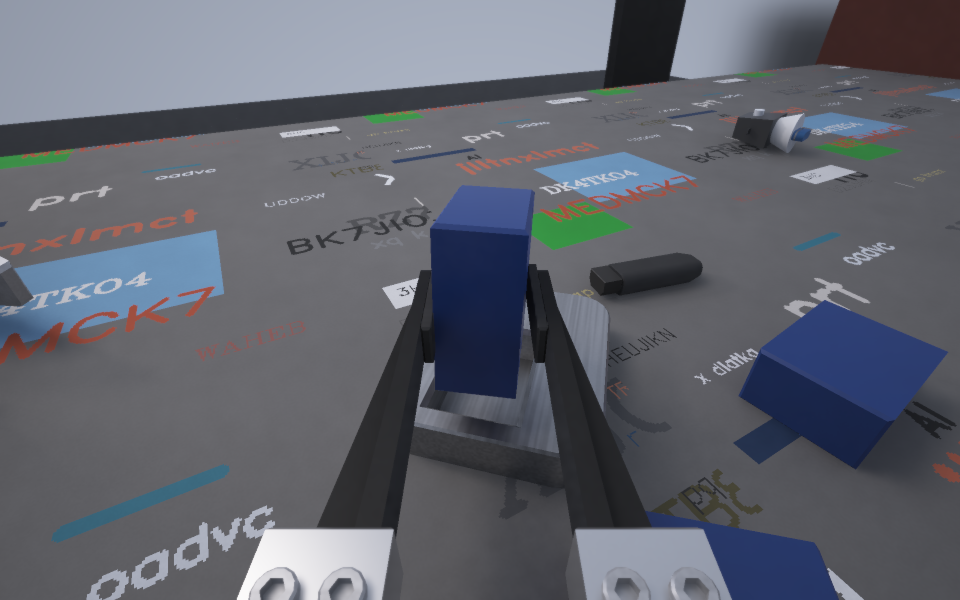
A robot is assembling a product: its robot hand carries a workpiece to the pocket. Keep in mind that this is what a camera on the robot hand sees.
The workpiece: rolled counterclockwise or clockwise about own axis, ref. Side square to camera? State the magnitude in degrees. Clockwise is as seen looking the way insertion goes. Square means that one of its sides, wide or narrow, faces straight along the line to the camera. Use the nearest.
clockwise, 7°
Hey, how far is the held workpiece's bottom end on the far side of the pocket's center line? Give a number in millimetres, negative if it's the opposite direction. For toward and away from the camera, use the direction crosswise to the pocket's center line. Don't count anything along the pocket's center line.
-6
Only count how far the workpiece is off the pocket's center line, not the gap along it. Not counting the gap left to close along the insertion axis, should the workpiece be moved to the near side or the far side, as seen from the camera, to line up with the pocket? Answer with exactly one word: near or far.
far
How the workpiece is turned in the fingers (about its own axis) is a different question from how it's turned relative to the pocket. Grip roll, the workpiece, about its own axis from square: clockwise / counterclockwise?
clockwise
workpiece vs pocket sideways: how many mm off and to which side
1 mm, left
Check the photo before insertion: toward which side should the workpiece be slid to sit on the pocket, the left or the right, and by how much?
The right, 1 mm
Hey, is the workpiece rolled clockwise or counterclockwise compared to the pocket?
counterclockwise
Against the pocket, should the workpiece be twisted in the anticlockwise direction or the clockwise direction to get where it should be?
clockwise
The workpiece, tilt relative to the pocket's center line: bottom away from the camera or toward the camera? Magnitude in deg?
toward, 6°
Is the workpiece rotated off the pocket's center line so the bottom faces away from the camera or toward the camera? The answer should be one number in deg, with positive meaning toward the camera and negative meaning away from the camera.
6
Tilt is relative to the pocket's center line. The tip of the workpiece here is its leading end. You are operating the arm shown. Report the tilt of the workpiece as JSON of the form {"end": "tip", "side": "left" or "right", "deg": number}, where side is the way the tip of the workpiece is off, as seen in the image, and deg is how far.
{"end": "tip", "side": "left", "deg": 2}
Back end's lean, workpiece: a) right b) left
a
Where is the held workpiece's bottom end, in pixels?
(483, 358)
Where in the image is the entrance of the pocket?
(488, 365)
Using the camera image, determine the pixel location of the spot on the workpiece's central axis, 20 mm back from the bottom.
(486, 295)
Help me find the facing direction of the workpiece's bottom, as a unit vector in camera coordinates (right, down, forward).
[-0.03, 0.87, 0.48]
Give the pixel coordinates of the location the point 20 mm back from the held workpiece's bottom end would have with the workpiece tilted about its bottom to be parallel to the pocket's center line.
(483, 299)
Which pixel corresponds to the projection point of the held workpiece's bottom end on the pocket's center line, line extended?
(488, 345)
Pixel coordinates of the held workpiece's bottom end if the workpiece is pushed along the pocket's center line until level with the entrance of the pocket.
(483, 378)
